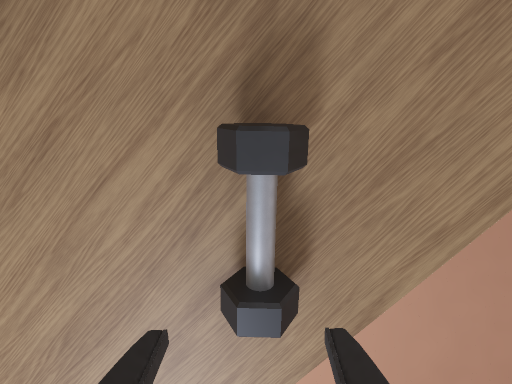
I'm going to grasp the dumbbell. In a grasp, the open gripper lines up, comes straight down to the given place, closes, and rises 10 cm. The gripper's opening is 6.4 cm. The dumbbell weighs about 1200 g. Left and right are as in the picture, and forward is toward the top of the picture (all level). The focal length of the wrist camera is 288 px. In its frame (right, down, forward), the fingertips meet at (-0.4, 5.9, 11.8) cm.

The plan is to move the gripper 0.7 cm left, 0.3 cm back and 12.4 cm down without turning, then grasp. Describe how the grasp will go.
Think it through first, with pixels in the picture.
Open fingertips: (207, 227) and (285, 225)
Their height above the table: 2.4 cm
Way in: clear.
The fingers overlap it by 1.7 cm from their tips.
Width at the pads: 2.3 cm
Once gripped, the pads press on it head-on.
Weight: about 1200 g
Center of mass: (260, 228), 0.1 cm horizontally from the middle of where it's gripped
The pads can hold that.
Answer: It's held firmly, and lifts cleanly.

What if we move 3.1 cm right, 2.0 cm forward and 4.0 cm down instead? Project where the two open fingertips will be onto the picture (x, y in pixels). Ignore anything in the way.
(248, 249) and (371, 246)

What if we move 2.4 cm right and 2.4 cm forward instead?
(224, 285) and (391, 283)

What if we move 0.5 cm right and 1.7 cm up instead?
(166, 370) and (347, 369)

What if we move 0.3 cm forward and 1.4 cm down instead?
(177, 306) and (318, 304)

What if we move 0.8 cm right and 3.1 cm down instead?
(202, 291) and (327, 289)

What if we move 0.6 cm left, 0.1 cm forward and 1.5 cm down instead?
(165, 311) and (305, 309)
